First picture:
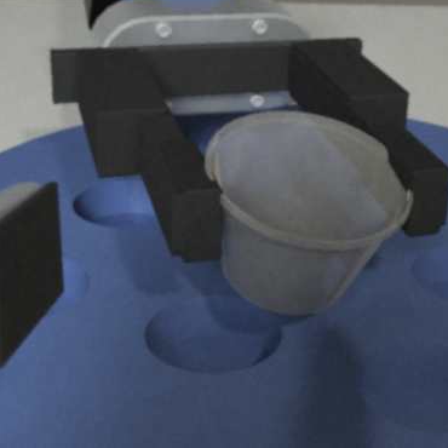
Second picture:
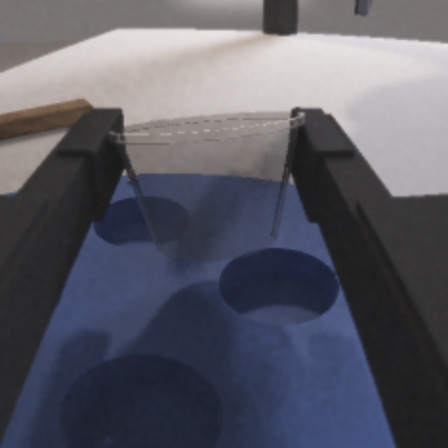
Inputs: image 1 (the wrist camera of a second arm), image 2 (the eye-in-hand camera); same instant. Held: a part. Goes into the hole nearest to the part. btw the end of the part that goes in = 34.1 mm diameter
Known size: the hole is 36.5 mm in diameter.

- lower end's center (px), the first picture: [284, 267]
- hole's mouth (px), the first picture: [214, 332]
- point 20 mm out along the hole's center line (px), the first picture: [215, 266]
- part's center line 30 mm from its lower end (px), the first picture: [308, 179]
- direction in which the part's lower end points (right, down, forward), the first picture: [-0.23, 0.81, 0.54]
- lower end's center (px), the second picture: [216, 237]
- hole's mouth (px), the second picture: [279, 282]
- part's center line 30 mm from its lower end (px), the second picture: [206, 131]
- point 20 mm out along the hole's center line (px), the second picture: [284, 228]
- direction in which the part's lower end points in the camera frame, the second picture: [0.09, 0.99, 0.06]
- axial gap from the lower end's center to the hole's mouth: 17.2 mm
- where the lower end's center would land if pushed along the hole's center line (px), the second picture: [216, 283]
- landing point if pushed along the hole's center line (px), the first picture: [282, 322]
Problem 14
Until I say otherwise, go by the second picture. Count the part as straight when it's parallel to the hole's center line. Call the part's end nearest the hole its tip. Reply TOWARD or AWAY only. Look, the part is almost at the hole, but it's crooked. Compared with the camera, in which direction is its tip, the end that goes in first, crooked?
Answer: TOWARD
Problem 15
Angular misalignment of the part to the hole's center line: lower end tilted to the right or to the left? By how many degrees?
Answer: right, 6.4°
